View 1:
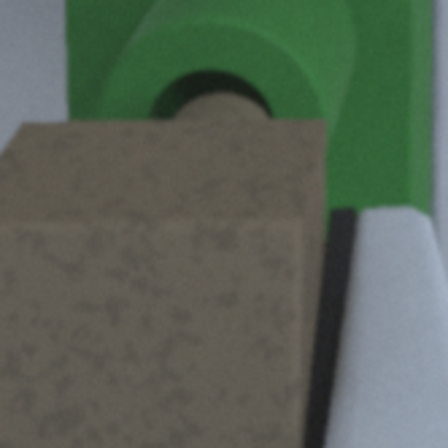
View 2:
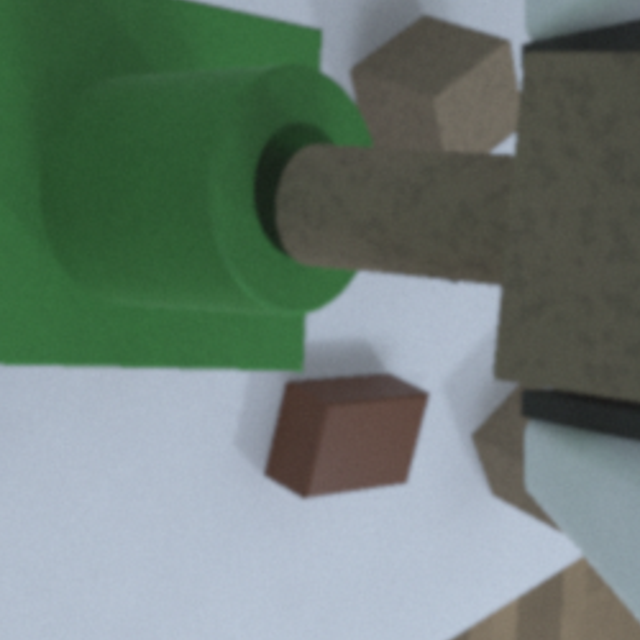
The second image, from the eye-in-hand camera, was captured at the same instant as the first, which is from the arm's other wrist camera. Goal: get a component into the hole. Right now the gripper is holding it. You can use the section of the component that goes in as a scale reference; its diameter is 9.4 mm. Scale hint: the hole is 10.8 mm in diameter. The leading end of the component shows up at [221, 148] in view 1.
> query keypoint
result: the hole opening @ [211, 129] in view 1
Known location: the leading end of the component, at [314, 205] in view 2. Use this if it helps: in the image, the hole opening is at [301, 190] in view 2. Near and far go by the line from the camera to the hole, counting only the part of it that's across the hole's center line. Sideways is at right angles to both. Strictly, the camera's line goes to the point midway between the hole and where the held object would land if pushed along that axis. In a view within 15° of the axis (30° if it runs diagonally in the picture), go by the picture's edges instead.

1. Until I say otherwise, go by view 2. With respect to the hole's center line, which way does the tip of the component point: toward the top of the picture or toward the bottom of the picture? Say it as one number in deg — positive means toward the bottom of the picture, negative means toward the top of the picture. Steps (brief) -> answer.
Tip at [314, 205]
20 mm back along its center line: [541, 223]
If it were straight, that would be at [530, 205]
The difference has a component of 17.3 px toward the bottom of the picture
At about 14.44 px/mm, that's 17.3 / 14.44 = 1.2 mm
Its rear end leans asin(1.2 / 20) = 3° that way, so its tip points toward the top of the picture
So: -3
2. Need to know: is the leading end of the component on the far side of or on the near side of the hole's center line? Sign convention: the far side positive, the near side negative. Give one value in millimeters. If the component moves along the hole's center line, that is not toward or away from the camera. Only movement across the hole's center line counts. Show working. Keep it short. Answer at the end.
View 2: tip at [314, 205], hole at [301, 190]
View 1: tip at [221, 148], hole at [211, 129]
Let g be the gap along the axis, d the offset away from view 2's camera, and s the offset downward in view 2
s ≈ 1.2 mm
In view 2 it looks 1.0 mm out along the axis: 0.74 g + 0.68 d = 1.0
In view 1 it looks 1.0 mm out along the axis: 0.43 g - 0.79 d - 0.44 s = 1.0
Solving: g = 2.1 mm, d = -0.8 mm
So: -0.8
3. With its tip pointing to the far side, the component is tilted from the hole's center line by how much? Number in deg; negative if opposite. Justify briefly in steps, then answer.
If it were straight, the component would be seen about 48° from end-on
It's seen about 52° from end-on
Its rear end leans 52 - 48 = 4° to the far side, so its tip points to the near side
So: -4
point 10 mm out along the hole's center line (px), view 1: [186, 181]
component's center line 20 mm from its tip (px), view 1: [184, 242]
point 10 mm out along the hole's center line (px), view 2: [400, 189]
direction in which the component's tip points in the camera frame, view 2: [-0.75, -0.07, 0.66]
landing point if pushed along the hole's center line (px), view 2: [294, 204]
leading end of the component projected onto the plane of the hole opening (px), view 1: [225, 137]
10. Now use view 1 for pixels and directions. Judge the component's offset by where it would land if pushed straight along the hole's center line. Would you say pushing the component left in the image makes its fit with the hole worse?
No
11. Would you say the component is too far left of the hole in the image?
No
